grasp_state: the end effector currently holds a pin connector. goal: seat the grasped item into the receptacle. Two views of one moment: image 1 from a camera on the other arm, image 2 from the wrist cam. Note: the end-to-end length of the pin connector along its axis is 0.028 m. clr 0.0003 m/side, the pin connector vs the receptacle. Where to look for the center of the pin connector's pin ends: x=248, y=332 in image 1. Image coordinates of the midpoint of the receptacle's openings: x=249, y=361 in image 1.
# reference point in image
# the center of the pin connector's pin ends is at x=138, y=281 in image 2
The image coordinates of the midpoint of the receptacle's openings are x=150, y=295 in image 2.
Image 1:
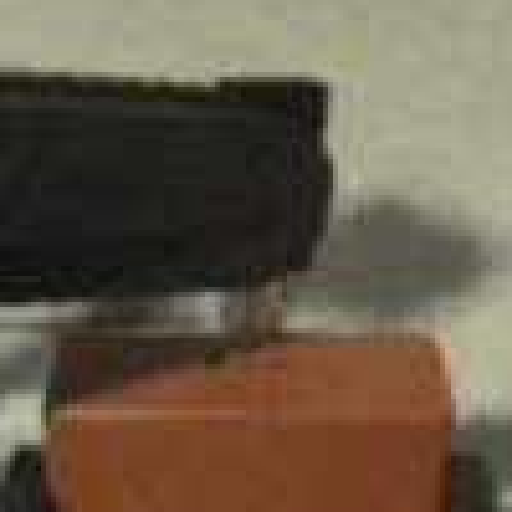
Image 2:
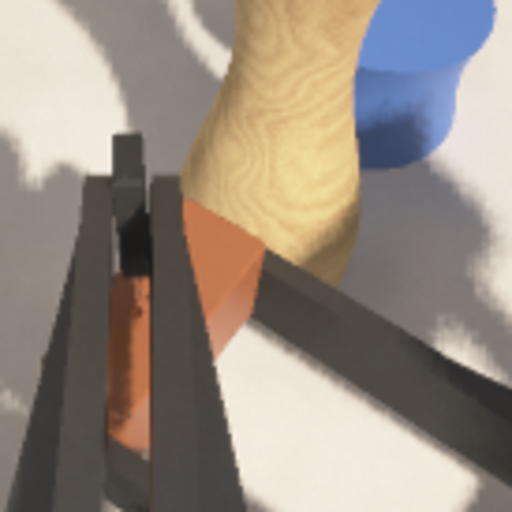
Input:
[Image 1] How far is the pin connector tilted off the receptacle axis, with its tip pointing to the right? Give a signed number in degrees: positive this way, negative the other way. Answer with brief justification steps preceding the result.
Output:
Tip at x=248, y=332
20 mm back along its center line: x=266, y=153
If it were straight, that would be at x=250, y=160
The difference has a component of 16.7 px to the right
At about 9.78 px/mm, that's 16.7 / 9.78 = 1.7 mm
Its back end leans asin(1.7 / 20) = 5° that way, so its tip points to the left
Final answer: -5
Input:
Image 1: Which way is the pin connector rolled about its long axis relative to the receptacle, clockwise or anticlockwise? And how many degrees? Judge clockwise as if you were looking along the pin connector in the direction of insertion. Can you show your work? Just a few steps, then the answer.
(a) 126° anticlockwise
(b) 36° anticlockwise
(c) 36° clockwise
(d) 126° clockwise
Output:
Across its tip, its midline runs from x=218, y=337 to x=278, y=327
Matched to the receptacle, that would run from x=211, y=329 to x=285, y=335
So it's rolled about 36° anticlockwise
Final answer: b
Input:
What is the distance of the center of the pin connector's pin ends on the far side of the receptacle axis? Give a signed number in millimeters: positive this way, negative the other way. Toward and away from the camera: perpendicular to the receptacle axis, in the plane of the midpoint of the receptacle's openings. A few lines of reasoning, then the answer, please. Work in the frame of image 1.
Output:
Image 1: tip at x=248, y=332, receptacle at x=249, y=361
Image 2: tip at x=138, y=281, receptacle at x=150, y=295
Let g be the gap along the axis, d the offset away from image 1's camera, and s the offset to the right in image 1
s ≈ -0.1 mm
In image 1 it looks 3.1 mm out along the axis: 0.87 g + 0.5 d = 3.1
In image 2 it looks -2.0 mm across the axis (right is positive): -0.83 d + 0.56 s = -2.0
Solving: g = 2.2 mm, d = 2.3 mm
Final answer: 2.3
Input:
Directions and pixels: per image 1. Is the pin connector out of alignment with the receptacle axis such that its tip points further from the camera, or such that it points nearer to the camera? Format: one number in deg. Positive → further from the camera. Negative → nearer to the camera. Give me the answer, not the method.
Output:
-8
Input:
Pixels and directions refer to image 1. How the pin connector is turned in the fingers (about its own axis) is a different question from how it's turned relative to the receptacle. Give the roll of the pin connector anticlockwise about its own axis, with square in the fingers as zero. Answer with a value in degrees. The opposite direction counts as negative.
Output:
0
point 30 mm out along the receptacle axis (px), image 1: x=250, y=96
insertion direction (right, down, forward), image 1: [0.01, 0.81, 0.59]
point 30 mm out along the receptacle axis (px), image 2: x=153, y=184
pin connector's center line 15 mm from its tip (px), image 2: x=132, y=217
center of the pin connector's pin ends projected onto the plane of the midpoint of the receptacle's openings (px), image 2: x=138, y=288
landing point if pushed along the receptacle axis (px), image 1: x=248, y=350
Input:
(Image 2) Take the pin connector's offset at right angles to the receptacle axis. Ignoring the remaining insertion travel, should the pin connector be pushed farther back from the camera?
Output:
No.
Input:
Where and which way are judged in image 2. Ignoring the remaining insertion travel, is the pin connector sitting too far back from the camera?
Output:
Yes.
